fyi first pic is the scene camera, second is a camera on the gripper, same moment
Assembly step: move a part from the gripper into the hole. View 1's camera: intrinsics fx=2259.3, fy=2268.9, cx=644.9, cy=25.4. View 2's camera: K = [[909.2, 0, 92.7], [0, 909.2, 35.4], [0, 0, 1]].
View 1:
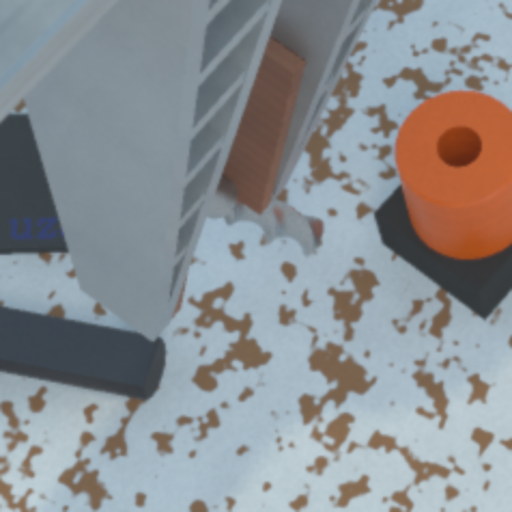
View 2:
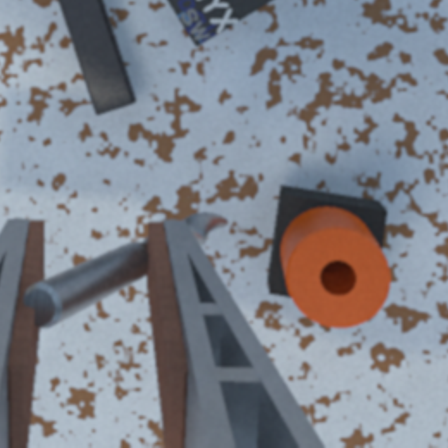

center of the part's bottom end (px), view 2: [213, 222]

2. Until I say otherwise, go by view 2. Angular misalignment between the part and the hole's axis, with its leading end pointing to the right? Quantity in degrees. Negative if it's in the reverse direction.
19

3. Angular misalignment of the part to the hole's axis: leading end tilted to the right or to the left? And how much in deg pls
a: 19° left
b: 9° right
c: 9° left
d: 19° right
d
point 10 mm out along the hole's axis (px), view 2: [344, 293]
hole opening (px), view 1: [459, 146]

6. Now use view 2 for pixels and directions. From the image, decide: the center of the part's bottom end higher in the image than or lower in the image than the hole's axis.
higher

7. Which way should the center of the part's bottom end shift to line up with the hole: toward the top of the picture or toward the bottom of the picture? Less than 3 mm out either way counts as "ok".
down
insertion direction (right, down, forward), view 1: [0.02, 0.50, 0.87]
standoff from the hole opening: 1.1 mm
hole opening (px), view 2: [338, 278]
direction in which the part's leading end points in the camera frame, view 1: [0.21, 0.24, 0.95]
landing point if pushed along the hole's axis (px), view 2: [214, 220]
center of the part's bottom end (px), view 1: [313, 237]

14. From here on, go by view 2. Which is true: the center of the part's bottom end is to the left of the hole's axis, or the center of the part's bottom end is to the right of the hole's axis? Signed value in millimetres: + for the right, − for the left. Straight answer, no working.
-23.1

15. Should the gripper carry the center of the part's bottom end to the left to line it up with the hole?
no
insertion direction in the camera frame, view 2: [0.15, -0.01, 0.99]
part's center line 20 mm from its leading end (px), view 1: [261, 215]
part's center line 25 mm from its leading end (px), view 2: [161, 247]
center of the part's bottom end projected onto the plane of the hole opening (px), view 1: [314, 240]

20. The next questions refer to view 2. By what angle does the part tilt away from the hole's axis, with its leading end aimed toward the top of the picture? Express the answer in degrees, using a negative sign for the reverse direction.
-1

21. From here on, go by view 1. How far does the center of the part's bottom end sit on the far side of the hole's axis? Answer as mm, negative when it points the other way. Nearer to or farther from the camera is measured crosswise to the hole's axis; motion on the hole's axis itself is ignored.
-8.2

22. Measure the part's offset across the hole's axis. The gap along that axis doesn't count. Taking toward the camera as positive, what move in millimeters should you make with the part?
-8.2 mm
